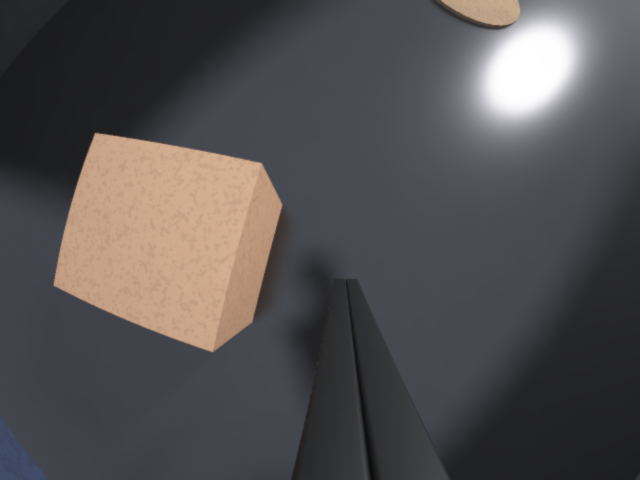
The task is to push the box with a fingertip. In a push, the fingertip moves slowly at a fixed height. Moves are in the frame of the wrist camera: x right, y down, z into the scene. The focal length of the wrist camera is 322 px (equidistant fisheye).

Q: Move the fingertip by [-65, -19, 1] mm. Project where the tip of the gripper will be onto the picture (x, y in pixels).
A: [172, 241]

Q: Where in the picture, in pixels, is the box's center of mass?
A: [176, 239]

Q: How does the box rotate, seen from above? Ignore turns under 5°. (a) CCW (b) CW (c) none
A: c
